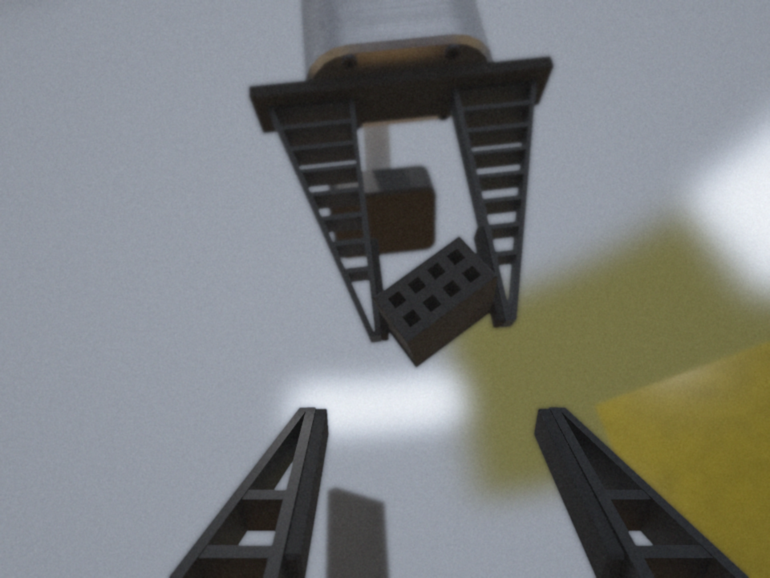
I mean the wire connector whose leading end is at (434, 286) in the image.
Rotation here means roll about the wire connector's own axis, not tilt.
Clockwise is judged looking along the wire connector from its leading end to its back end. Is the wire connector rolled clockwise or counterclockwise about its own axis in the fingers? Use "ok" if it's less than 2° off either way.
Counterclockwise
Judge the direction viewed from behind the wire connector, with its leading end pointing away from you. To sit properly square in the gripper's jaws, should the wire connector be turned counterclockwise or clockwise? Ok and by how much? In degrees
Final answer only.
Counterclockwise, 28°
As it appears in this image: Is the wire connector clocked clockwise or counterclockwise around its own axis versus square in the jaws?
Counterclockwise
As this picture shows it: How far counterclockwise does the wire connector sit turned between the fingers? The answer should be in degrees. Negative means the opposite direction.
28
